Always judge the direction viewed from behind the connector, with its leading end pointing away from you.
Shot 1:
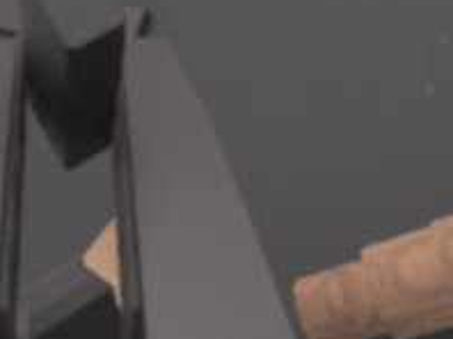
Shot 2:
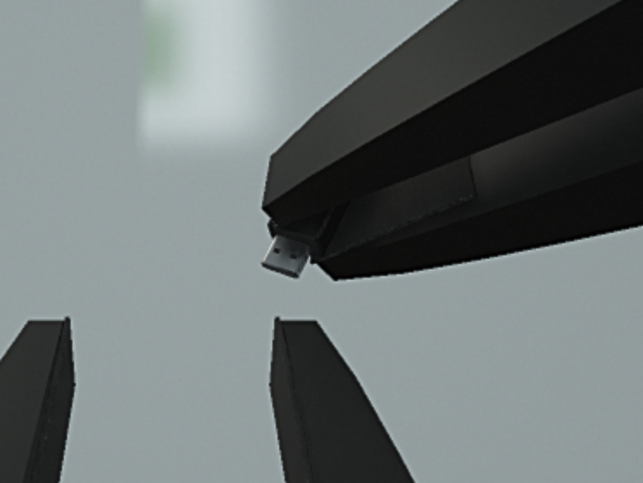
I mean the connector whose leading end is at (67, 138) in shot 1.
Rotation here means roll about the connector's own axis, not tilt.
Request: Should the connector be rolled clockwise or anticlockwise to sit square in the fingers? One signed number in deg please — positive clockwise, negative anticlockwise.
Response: 30
